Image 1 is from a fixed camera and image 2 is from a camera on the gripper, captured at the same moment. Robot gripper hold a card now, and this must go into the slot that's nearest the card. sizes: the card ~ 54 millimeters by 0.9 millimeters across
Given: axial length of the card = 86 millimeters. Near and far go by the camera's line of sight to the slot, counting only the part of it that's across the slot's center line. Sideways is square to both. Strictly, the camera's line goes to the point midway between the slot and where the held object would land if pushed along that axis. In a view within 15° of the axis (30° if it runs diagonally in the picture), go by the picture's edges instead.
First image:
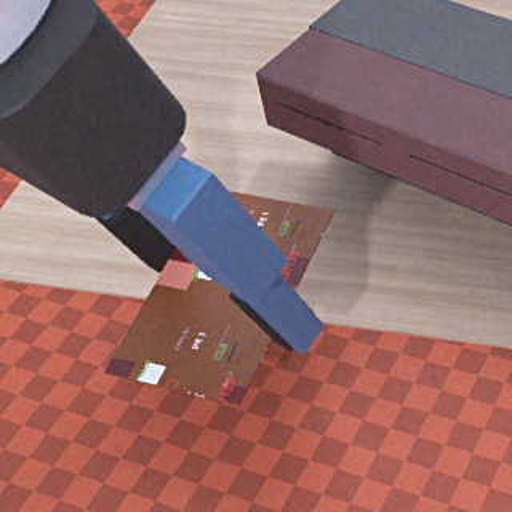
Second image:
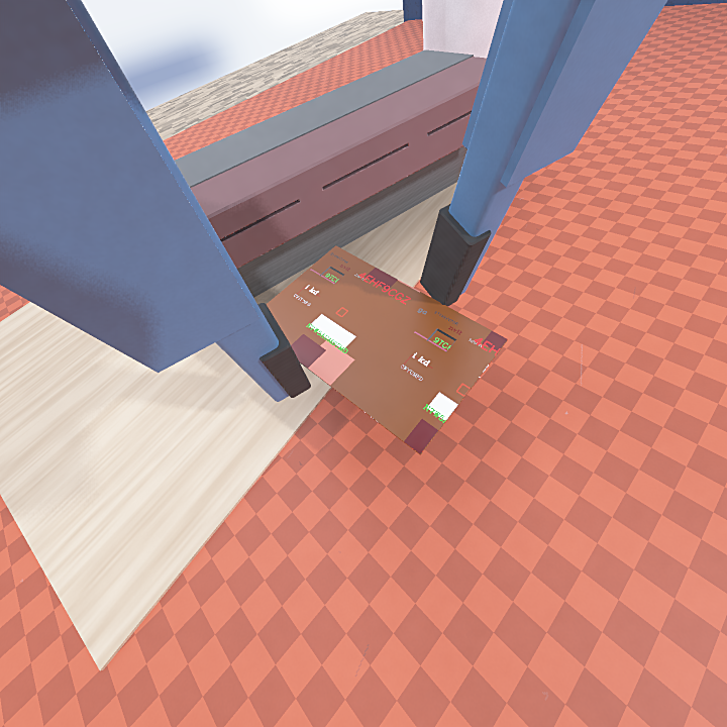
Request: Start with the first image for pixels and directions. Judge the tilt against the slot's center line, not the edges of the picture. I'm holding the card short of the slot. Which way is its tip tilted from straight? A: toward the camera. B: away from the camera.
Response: B
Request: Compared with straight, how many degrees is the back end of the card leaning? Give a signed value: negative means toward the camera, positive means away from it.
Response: -3°
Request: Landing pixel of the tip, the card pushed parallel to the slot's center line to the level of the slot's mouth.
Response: [330, 144]
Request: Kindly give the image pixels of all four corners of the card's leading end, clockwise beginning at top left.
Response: [213, 187], [330, 209], [331, 210], [214, 189]
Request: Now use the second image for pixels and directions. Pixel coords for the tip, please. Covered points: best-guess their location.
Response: [293, 281]
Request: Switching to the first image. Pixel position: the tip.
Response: [271, 199]
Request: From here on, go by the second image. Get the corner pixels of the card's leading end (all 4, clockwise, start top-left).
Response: [248, 318], [333, 247], [333, 248], [249, 320]
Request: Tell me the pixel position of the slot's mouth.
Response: [250, 225]
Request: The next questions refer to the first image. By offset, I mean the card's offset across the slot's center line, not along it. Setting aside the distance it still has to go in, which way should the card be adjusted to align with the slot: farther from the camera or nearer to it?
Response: Nearer
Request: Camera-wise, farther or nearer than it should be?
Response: Farther
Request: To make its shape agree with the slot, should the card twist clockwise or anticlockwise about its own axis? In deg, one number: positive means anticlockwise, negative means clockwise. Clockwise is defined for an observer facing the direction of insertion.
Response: 0
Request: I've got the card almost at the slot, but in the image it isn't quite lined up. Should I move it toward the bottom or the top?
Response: top
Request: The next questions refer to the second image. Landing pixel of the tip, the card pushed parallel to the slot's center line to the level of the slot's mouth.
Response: [260, 246]
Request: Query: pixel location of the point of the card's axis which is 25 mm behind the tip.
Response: [335, 308]
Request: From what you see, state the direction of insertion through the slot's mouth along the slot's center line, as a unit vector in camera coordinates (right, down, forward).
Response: [-0.56, -0.60, 0.57]
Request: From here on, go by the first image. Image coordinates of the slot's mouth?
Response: [327, 123]
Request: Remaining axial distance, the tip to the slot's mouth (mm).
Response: 37.6 mm
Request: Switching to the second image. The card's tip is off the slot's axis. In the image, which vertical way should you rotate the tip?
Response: Down
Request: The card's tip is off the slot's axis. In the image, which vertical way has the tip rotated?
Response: Up
